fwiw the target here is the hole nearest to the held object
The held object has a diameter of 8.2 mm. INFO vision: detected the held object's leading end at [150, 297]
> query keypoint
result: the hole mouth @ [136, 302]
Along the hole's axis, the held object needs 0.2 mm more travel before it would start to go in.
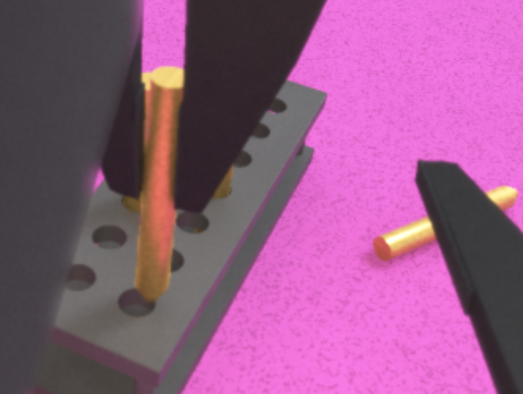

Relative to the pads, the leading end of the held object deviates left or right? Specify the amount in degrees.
1° right

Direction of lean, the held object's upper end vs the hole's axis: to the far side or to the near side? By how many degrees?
0°

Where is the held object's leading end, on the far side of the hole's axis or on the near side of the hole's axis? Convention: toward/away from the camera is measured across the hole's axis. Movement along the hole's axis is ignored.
far side

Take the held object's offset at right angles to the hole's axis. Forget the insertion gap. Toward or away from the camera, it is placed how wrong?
Too far away from the camera

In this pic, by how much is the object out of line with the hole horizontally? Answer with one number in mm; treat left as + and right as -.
-3.2 mm

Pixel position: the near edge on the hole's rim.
[135, 316]

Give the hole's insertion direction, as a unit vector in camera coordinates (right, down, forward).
[-0.11, 0.82, 0.56]

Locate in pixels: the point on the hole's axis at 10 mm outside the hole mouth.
[139, 273]

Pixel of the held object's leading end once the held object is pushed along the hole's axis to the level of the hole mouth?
[150, 298]

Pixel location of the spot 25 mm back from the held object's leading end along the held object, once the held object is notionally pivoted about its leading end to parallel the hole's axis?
[159, 222]
